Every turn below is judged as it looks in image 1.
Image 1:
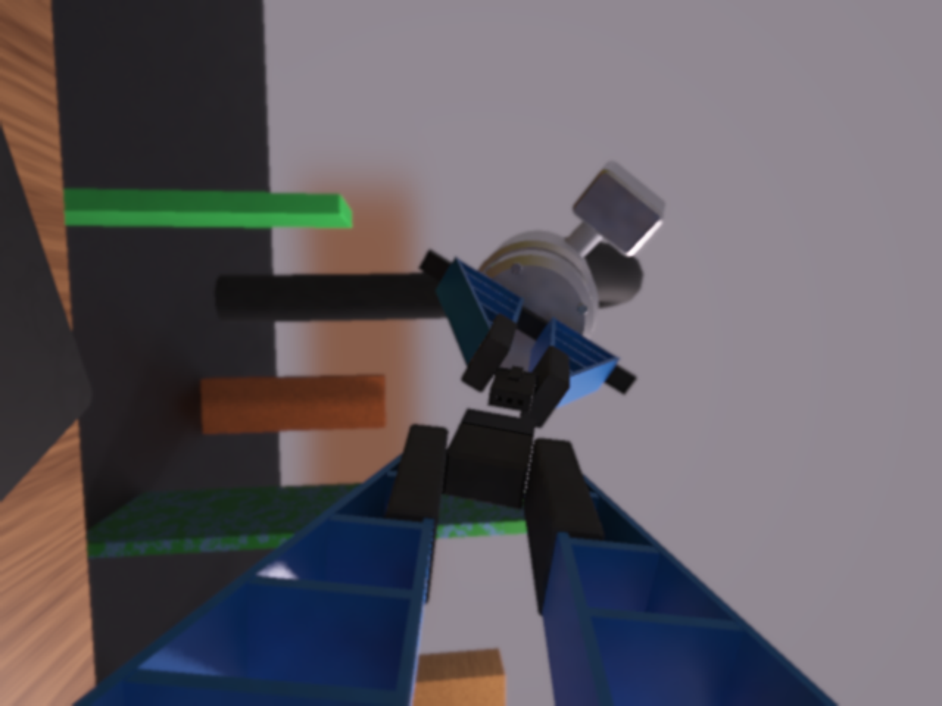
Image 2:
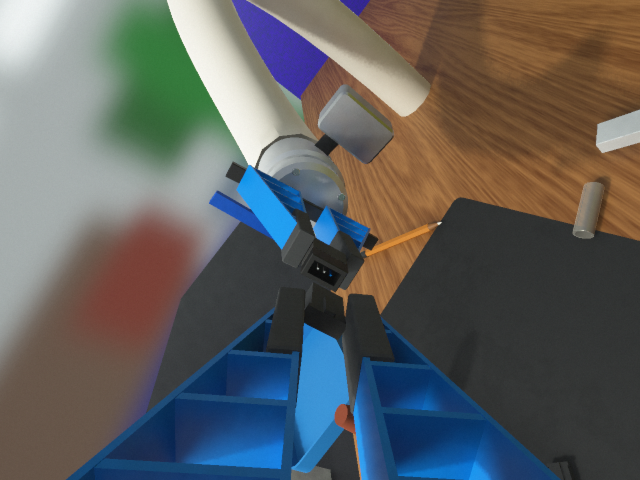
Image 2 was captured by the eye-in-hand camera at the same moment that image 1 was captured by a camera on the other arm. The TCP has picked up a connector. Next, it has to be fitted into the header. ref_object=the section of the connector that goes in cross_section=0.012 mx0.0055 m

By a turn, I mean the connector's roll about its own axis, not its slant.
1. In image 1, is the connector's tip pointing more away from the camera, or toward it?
Toward

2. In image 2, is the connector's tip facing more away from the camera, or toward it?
Away

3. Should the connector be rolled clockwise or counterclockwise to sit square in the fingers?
Clockwise
